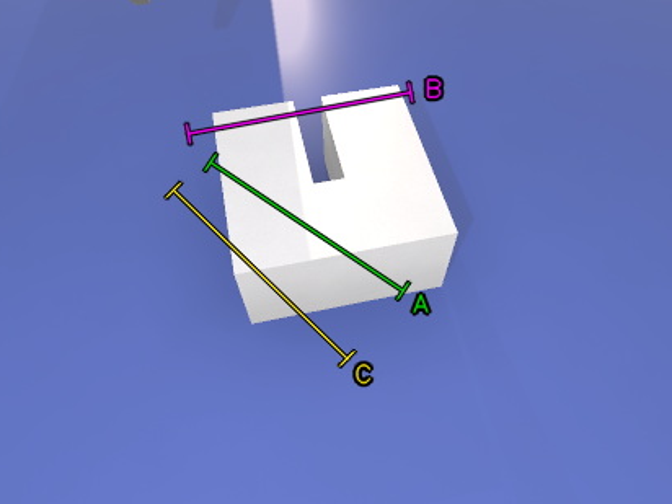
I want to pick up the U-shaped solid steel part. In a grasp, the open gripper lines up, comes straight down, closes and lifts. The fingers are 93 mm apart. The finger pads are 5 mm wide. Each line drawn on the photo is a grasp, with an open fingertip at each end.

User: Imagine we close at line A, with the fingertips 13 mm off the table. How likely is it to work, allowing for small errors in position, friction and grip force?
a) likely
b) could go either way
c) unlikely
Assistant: c
